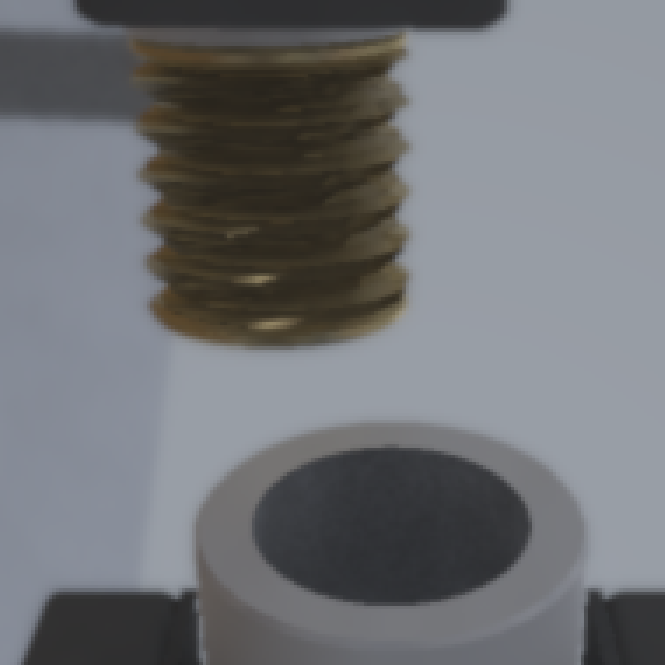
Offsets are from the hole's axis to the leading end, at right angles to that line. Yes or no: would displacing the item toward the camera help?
Yes
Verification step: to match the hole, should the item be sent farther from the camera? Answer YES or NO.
NO
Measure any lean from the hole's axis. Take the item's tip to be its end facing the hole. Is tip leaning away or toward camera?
toward
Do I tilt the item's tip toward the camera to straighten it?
No.
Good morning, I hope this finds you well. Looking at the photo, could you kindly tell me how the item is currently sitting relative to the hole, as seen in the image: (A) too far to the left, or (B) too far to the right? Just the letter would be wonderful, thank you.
A
